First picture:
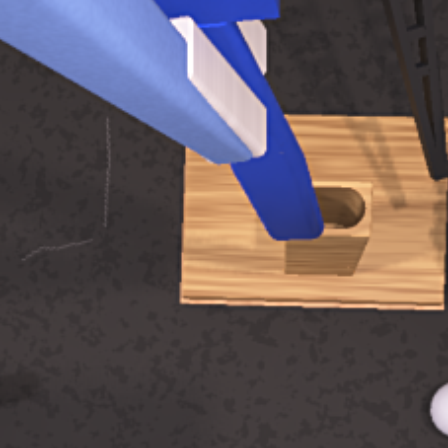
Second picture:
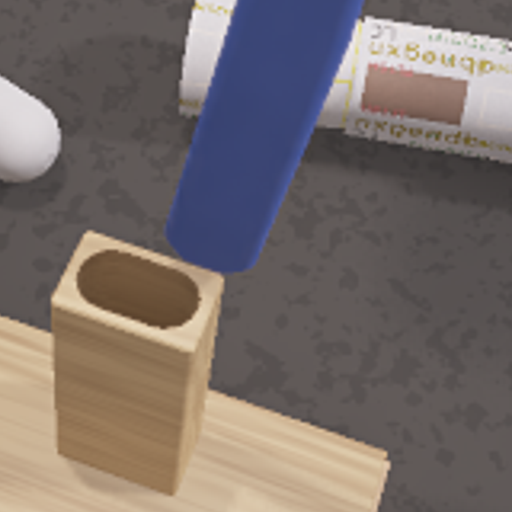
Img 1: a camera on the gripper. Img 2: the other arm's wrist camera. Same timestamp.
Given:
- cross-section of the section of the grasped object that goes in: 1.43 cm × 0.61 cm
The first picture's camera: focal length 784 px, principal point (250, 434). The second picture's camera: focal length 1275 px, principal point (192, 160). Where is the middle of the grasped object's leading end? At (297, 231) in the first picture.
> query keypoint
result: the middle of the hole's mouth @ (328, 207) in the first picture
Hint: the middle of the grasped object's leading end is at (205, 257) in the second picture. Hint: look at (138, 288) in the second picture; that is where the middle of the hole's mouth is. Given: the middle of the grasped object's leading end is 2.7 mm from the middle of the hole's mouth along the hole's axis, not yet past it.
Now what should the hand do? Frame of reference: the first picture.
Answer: Swing the grasped object's back end 7° to the right, pivoting on its leading end. Move the grasped object 7 mm to the right and 8 mm further from the camera. Then slide it straight in.
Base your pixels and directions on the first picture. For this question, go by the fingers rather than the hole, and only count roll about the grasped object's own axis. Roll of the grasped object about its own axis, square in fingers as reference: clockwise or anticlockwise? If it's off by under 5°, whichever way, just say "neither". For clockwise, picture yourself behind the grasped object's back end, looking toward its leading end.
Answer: neither
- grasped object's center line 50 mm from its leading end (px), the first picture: (269, 165)
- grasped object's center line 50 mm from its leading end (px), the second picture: (288, 32)
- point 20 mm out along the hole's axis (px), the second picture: (142, 207)
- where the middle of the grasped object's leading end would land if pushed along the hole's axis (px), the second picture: (204, 267)
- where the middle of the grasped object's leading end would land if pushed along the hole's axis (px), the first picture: (297, 234)
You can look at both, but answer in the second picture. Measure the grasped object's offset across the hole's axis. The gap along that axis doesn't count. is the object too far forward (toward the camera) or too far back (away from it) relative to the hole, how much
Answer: too far back, 5 mm
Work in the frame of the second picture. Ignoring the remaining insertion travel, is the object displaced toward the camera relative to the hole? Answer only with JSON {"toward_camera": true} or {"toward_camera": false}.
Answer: {"toward_camera": false}
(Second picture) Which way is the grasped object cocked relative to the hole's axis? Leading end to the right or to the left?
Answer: left
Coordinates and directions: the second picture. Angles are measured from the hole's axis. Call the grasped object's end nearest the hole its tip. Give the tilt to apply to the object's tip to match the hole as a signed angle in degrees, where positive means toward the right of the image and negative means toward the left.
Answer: +7°
